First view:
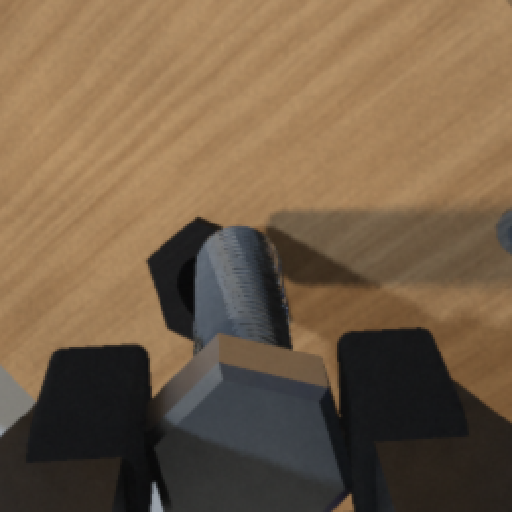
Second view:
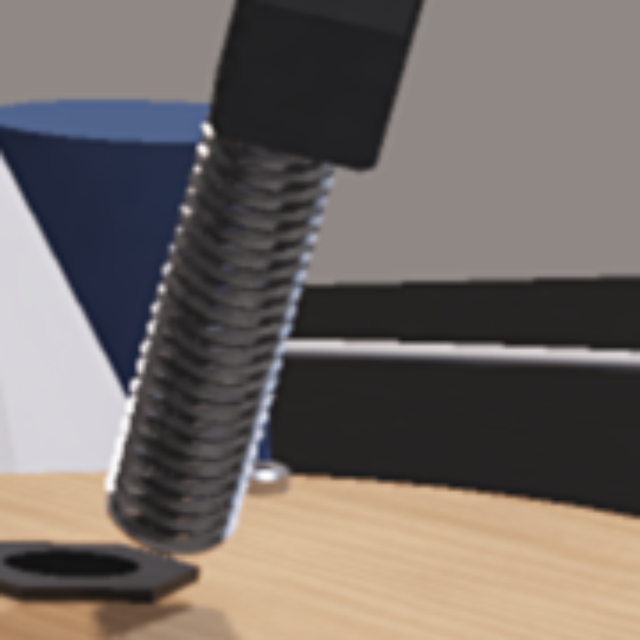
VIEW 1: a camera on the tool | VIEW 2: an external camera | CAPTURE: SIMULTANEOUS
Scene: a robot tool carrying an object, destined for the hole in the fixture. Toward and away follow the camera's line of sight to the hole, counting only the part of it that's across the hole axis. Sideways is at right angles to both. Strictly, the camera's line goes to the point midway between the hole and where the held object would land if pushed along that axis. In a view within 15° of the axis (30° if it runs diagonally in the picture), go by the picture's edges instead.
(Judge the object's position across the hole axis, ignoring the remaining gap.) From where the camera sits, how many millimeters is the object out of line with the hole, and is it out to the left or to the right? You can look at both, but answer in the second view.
7.0 mm, to the right
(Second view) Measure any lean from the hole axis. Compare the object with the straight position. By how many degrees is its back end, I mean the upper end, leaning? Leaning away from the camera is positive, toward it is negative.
-28°
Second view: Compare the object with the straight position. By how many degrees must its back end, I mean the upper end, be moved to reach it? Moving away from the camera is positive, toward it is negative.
+28°
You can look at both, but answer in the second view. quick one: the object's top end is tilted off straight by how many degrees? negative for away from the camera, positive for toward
+28°
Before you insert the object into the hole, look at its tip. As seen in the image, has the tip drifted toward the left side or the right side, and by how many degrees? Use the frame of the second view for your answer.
The left side, 10 degrees
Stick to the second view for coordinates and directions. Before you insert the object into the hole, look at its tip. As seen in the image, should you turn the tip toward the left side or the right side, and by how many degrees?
The right side, 10 degrees
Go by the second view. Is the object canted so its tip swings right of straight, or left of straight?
Left
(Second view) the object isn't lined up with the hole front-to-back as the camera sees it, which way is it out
forward, toward the camera
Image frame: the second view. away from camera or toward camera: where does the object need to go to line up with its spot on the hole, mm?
away from camera, 6.7 mm
